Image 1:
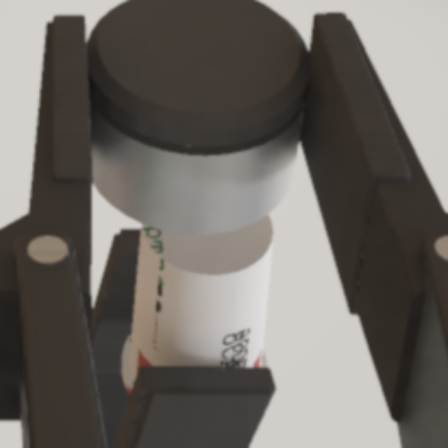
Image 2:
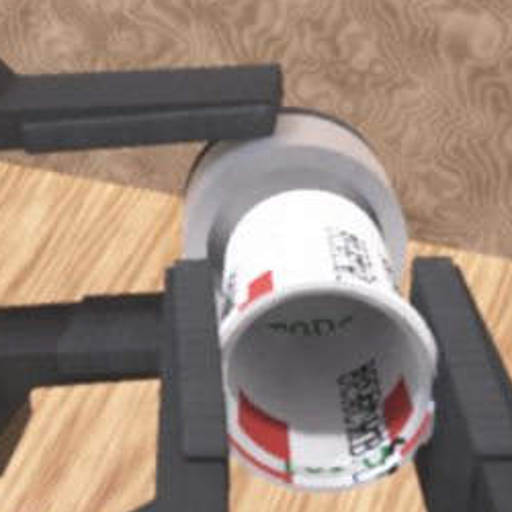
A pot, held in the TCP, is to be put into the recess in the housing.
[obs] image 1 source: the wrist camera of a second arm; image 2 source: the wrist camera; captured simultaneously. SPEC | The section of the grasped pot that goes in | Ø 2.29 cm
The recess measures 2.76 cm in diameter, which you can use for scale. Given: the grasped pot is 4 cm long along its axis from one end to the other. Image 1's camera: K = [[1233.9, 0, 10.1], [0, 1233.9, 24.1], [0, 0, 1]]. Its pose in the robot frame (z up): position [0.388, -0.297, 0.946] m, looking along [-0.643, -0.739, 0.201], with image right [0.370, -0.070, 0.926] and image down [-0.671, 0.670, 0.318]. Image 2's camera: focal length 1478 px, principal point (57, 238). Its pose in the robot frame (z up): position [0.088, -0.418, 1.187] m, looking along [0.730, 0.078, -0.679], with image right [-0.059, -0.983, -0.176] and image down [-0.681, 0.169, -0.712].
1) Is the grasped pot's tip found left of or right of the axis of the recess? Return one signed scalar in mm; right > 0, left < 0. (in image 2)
1
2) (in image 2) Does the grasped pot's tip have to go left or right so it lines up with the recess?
Left
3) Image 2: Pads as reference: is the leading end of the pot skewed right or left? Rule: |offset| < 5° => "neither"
neither
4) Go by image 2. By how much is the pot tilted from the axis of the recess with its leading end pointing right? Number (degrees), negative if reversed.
2
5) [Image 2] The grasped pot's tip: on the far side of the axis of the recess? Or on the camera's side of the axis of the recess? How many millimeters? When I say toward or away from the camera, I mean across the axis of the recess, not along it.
Camera's side, 4 mm
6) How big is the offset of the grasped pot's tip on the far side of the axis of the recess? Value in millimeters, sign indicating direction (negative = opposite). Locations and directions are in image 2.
-4
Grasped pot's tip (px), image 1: (207, 225)
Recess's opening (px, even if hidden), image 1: (188, 155)
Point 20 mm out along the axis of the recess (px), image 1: (181, 236)
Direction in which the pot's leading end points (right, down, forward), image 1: [-0.03, -0.80, -0.60]
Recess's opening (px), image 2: (294, 251)
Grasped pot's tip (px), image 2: (305, 266)
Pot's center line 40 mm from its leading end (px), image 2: (323, 388)
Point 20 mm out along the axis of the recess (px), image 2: (305, 300)
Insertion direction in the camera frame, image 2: [0.08, -0.35, 0.93]
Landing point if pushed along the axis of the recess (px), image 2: (295, 224)
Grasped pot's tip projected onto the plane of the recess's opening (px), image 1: (214, 153)
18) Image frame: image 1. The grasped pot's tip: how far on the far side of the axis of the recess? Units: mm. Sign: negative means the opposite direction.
1
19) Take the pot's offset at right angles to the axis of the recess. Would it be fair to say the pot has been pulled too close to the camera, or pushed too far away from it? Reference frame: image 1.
pushed
